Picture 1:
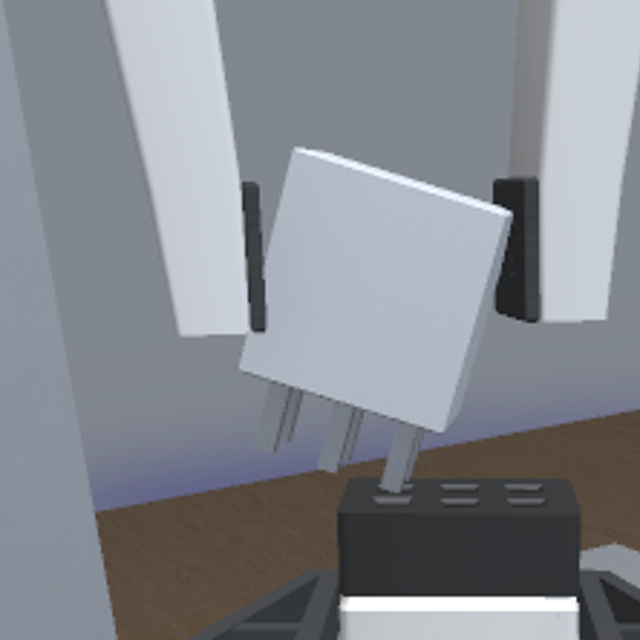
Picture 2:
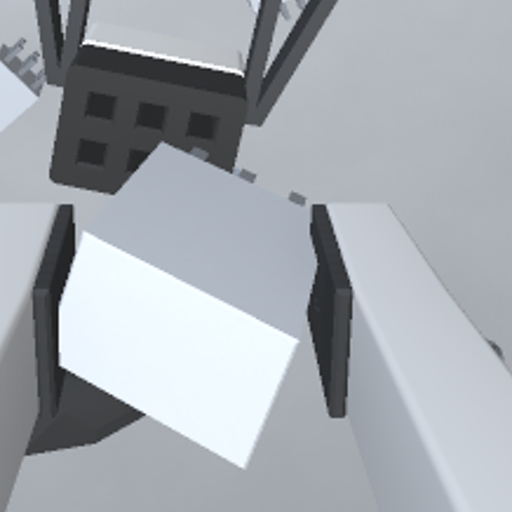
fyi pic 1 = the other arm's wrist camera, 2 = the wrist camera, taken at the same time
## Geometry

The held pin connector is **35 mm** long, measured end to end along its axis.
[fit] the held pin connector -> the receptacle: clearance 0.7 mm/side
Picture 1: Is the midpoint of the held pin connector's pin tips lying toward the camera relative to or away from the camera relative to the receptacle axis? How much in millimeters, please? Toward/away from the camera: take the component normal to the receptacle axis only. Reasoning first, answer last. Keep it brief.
Picture 1: leading end at [334, 463], receptacle at [459, 495]
Picture 2: leading end at [238, 200], receptacle at [147, 141]
Let g be the gap along the axis, d the offset away from picture 1's camera, and s the offset to the right in picture 1
s ≈ -15.3 mm
In picture 1 it looks 3.8 mm out along the axis: 0.98 g + 0.21 d + 0.01 s = 3.8
In picture 2 it looks 6.1 mm out along the axis: 0.45 g + 0.89 d + 0.03 s = 6.1
Solving: g = 2.8 mm, d = 6.0 mm
Final answer: Away, 6.0 mm

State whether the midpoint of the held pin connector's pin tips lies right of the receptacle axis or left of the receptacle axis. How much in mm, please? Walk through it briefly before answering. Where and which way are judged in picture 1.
Leading end at [334, 463], receptacle at [459, 495]
Gap along the axis ≈ 2.8 mm
Pushed straight in, it lands at [334, 485]
Its miss has a component of 124.8 px left
Scale that way ≈ 8.15 px/mm
Offset = 124.8 / 8.15 = 15.3 mm
Final answer: Left, 15.3 mm

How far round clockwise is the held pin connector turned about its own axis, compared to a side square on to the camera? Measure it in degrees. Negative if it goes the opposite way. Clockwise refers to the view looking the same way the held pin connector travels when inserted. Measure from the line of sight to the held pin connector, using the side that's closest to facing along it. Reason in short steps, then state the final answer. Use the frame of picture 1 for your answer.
Across its leading end, its midline runs from [263, 441] to [405, 485]
Square to the camera, that would run from [261, 443] to [405, 483]
So it's rolled about 8° clockwise
Final answer: 8

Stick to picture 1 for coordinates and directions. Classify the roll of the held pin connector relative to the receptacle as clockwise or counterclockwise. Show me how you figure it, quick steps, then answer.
Across its leading end, its midline runs from [263, 441] to [405, 485]
Matched to the receptacle, that would run from [262, 442] to [405, 483]
So it's rolled about 6° clockwise
Final answer: Clockwise

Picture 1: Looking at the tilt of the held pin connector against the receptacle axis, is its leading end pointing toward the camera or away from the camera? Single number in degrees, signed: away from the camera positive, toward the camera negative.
1

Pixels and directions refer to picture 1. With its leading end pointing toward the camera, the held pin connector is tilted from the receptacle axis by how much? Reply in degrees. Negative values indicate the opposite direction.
-1

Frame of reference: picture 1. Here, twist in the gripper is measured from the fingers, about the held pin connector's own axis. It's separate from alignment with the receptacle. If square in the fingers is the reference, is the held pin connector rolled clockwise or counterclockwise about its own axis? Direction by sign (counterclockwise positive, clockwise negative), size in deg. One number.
-19

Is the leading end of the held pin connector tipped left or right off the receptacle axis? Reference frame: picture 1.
Left

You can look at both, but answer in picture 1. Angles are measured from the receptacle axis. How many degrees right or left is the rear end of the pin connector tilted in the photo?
16° right.
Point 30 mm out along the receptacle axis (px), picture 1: [460, 241]
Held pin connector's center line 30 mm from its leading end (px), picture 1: [399, 224]
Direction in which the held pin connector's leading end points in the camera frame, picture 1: [-0.29, 0.92, 0.27]
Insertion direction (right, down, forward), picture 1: [-0.01, 0.96, 0.28]
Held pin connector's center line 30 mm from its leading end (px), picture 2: [177, 320]
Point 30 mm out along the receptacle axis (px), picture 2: [123, 262]
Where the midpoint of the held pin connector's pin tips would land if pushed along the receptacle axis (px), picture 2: [237, 191]

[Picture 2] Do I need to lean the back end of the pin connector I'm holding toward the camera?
No.

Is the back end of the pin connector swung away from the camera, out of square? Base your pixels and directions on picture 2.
No
